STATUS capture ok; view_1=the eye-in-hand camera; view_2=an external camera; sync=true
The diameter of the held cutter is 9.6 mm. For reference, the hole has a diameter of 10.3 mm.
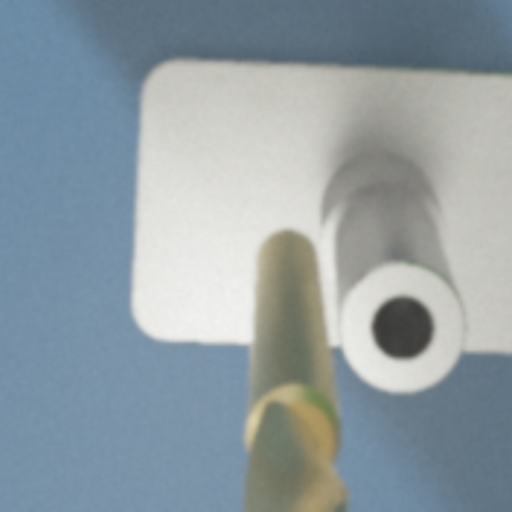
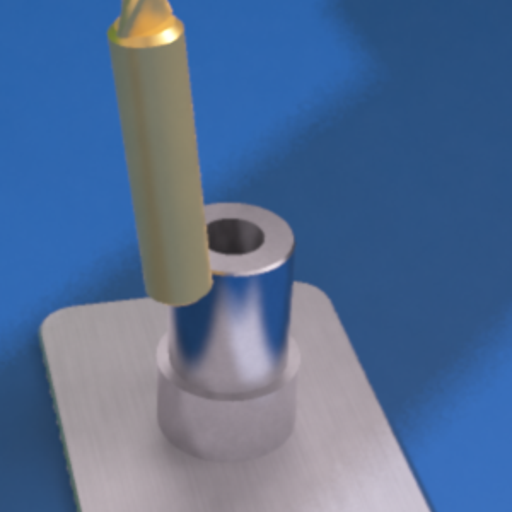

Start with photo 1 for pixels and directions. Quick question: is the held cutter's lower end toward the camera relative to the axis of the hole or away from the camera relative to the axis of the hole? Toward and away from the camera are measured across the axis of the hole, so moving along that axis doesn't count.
toward
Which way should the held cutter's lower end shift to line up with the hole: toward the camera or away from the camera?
away
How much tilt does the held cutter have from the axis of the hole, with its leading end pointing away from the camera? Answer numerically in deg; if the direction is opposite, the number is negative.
6
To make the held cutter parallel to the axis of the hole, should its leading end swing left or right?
right
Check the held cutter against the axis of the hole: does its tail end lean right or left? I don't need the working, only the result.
right
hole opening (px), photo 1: (402, 328)
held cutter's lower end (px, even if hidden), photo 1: (286, 259)
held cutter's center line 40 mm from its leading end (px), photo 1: (294, 436)
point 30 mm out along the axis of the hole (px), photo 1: (434, 489)
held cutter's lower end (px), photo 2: (179, 290)
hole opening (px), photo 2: (232, 236)
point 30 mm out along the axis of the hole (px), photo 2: (237, 62)
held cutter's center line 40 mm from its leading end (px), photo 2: (145, 30)
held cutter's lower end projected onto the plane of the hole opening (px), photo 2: (179, 316)
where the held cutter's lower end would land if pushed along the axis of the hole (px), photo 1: (287, 243)
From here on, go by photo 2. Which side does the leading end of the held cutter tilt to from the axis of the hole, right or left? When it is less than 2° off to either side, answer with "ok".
right
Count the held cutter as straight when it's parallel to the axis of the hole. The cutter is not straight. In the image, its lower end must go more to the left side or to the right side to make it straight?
left
